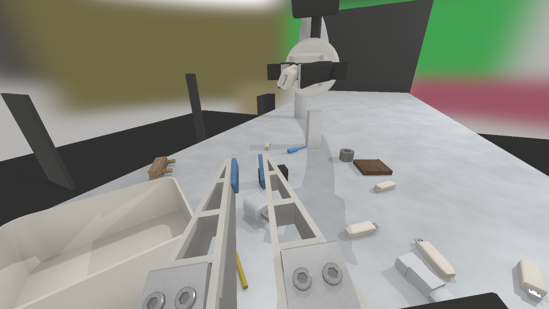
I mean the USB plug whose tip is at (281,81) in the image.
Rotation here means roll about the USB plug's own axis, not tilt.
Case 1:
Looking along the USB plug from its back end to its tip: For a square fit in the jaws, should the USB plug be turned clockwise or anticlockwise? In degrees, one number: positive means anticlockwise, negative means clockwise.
-26

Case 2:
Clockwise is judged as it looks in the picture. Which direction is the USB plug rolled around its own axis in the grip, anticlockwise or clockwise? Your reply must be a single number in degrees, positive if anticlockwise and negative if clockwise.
-26
